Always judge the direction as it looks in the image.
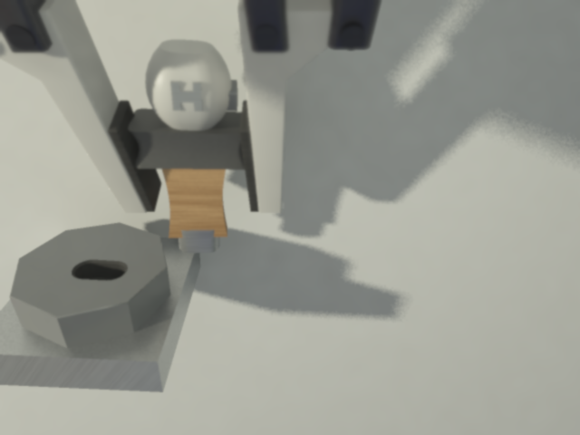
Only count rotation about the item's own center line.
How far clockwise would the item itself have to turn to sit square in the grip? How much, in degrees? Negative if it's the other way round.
7

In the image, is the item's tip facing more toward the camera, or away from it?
Away

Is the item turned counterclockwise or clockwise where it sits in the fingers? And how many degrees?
Counterclockwise, 7°
